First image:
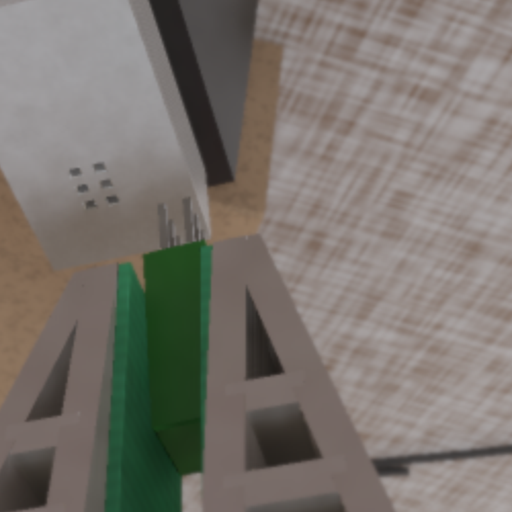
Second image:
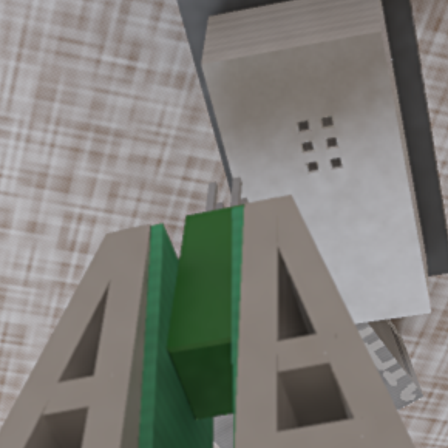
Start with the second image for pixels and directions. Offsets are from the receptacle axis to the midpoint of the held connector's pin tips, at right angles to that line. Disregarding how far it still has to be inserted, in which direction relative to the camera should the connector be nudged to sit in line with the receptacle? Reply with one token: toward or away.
toward
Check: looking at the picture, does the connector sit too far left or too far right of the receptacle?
Too far left
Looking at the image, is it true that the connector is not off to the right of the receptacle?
Yes
